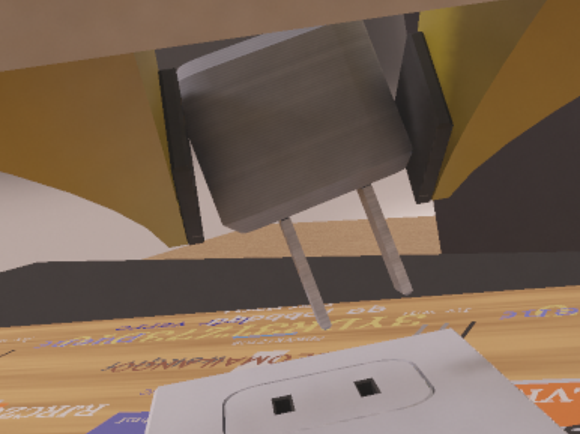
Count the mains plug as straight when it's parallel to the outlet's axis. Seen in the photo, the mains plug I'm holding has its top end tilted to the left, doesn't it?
Yes

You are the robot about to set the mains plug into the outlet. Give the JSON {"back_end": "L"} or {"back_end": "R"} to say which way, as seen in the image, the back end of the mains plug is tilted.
{"back_end": "L"}

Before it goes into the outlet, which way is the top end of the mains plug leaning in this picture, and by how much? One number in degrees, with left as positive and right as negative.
12.3°

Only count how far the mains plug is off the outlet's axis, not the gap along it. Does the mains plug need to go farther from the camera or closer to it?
Farther from the camera, by 2 mm.

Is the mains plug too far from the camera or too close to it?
Too close to the camera, by 2 mm.

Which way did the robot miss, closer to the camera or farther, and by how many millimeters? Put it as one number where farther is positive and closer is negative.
-2 mm

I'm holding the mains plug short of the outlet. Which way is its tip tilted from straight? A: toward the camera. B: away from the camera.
A

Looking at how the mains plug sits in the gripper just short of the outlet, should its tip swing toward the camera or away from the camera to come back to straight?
Its tip should swing 2.3° away from the camera.

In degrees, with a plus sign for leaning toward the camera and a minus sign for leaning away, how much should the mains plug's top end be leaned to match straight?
+2.3°

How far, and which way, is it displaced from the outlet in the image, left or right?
8 mm right
